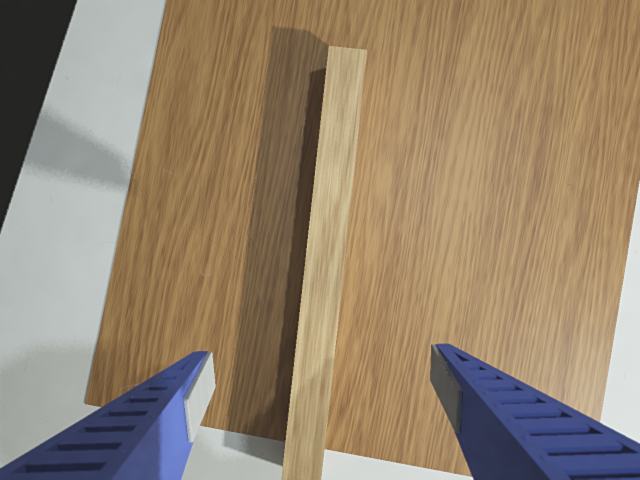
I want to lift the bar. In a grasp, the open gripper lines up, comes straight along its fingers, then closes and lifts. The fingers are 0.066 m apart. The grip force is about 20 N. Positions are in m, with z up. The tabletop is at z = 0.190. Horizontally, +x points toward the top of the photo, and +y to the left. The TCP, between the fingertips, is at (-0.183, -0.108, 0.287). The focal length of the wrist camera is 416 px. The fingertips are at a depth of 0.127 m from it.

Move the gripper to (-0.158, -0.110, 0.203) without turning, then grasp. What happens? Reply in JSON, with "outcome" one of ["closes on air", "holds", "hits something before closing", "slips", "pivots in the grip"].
{"outcome": "holds"}

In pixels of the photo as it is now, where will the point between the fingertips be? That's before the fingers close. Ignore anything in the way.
(324, 271)

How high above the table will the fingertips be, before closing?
0.013 m
